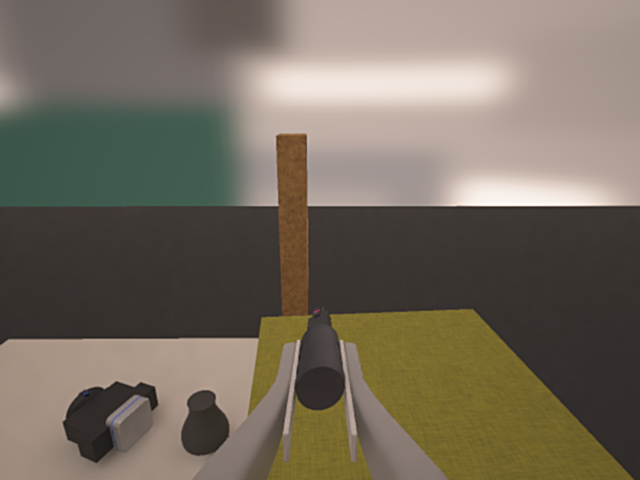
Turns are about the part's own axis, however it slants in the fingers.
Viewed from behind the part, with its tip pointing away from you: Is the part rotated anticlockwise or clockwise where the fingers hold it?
anticlockwise
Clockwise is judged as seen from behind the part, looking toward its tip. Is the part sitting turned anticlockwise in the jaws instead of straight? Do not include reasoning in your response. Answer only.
yes
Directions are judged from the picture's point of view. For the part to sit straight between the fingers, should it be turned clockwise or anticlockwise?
clockwise
